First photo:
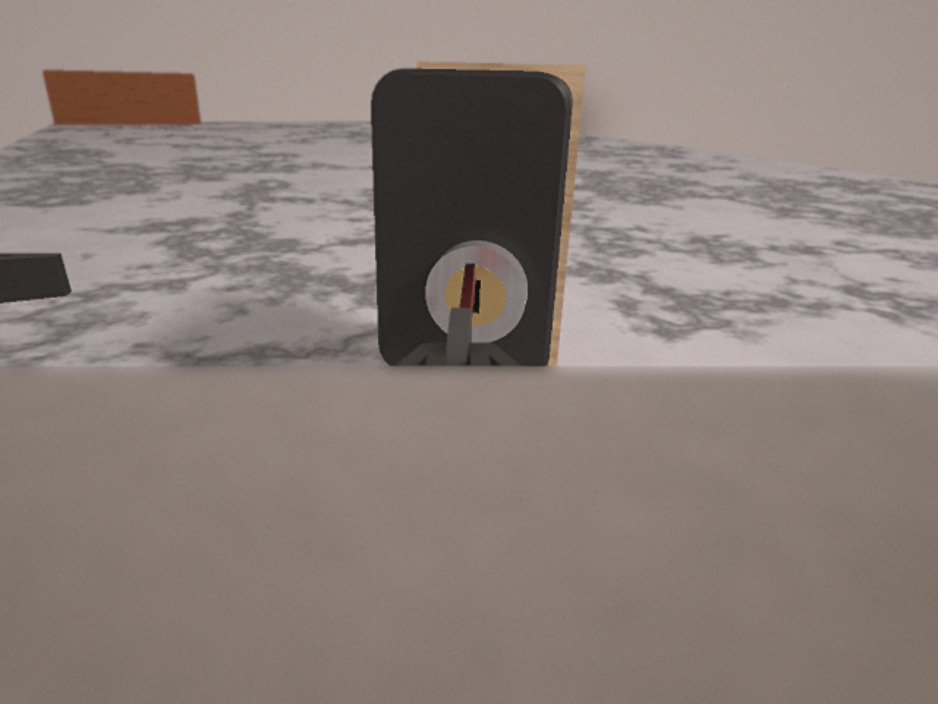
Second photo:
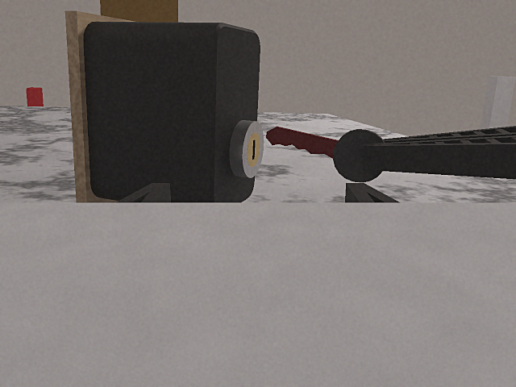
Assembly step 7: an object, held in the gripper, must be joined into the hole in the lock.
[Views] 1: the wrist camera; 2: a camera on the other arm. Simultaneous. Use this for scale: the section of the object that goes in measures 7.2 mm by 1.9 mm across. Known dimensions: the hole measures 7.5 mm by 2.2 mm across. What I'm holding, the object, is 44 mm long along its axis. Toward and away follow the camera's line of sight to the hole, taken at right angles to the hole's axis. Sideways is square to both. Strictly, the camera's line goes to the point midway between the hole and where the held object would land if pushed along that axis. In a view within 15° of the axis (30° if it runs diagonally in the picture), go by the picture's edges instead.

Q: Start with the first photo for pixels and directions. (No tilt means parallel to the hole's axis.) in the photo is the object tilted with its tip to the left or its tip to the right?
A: left
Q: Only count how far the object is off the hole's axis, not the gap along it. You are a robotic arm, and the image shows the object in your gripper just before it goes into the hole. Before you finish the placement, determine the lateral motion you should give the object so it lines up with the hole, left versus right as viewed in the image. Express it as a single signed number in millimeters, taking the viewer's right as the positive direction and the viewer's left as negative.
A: +2.9 mm
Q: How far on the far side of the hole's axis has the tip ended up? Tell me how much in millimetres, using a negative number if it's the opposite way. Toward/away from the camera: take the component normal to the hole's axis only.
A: -5.7
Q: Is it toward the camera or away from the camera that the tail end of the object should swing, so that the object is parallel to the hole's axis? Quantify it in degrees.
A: toward, 5°
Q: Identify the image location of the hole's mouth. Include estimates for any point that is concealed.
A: [475, 296]
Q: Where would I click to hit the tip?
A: [470, 273]
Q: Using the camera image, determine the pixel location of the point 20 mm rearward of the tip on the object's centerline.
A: [465, 322]
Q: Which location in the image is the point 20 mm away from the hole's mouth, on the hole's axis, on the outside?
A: [458, 330]
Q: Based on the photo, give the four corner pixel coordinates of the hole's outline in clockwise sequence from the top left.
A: [470, 279], [480, 279], [479, 313], [469, 312]
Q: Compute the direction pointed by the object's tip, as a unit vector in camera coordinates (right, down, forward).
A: [0.07, -0.53, 0.84]
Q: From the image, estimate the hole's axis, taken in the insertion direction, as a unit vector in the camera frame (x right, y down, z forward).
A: [0.17, -0.40, 0.90]
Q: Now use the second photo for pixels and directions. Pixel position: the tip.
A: [266, 134]
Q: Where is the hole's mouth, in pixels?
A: [253, 149]
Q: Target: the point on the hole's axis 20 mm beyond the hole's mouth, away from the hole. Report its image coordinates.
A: [304, 155]
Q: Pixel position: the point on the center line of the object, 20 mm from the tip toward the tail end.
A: [319, 146]
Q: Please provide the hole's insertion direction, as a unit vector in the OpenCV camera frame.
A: [-0.93, -0.13, 0.34]
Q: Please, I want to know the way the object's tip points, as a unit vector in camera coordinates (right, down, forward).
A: [-0.95, -0.25, 0.20]
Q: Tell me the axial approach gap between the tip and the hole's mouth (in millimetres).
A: 5.1 mm
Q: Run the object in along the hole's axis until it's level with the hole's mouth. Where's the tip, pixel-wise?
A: [254, 133]
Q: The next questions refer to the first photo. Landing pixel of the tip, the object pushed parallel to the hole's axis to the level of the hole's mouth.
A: [474, 267]
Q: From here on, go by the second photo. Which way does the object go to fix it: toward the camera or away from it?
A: Away from the camera, 1.3 mm.
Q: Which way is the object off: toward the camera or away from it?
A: Toward the camera, 1.3 mm.
